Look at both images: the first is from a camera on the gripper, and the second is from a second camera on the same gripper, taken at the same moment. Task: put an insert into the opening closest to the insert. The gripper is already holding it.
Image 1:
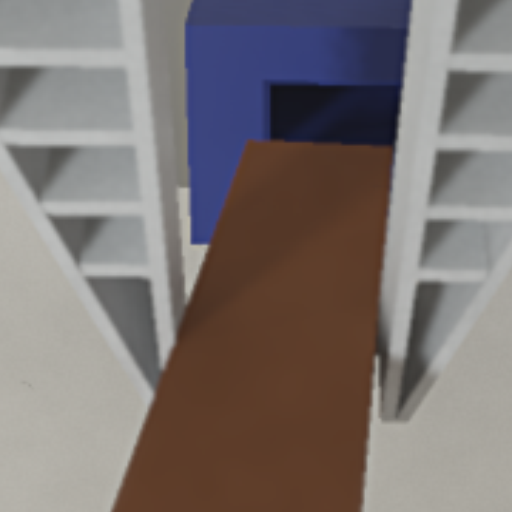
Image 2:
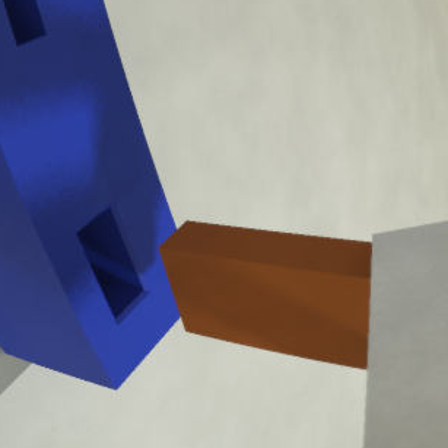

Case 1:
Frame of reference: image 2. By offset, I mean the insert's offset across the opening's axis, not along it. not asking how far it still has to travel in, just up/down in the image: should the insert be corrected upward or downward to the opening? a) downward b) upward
b

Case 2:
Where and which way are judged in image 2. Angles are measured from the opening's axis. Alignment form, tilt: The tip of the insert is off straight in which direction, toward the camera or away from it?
The tip is off straight by 3.4° toward the camera.

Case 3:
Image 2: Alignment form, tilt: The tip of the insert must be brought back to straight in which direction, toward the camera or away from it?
The tip must be brought back 3.4° away from the camera.

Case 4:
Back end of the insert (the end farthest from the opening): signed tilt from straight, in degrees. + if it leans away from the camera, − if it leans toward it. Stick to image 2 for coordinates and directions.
3.4°

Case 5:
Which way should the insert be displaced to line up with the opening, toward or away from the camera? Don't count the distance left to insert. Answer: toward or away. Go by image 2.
toward

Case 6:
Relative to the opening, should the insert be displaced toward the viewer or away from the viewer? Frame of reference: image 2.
Toward the viewer

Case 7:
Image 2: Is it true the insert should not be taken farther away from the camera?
Yes

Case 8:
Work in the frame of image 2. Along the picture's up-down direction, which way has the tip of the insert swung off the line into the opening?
Upward

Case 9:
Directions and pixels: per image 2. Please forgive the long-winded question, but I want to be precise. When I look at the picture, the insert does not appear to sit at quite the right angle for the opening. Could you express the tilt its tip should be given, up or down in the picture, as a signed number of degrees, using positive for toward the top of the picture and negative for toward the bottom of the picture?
-3.7°

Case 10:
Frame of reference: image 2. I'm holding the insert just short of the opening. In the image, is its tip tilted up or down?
Up
